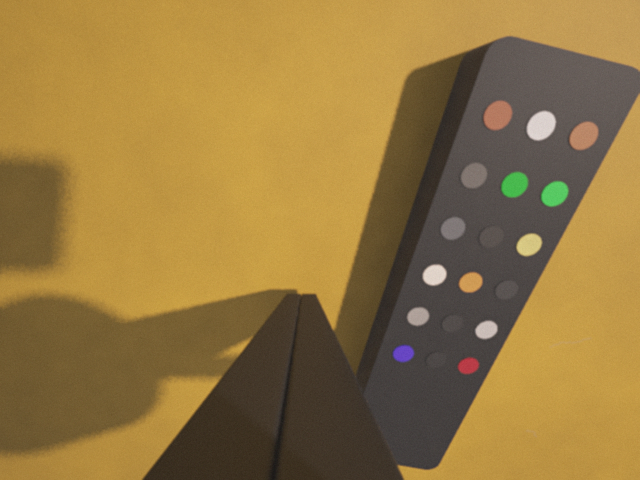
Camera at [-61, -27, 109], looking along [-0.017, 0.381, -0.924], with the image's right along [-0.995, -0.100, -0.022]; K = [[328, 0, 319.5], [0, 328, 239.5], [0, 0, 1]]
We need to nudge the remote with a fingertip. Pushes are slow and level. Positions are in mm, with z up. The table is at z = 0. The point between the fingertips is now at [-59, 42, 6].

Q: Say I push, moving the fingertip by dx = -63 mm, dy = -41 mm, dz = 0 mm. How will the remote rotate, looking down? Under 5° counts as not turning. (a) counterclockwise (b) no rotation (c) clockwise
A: c

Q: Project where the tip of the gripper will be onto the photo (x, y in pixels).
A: [507, 218]

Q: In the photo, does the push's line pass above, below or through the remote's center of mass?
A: Above it

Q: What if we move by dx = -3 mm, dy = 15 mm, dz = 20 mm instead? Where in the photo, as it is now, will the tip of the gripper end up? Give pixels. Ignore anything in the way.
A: [302, 381]

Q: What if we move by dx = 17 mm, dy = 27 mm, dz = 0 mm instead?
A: [255, 358]
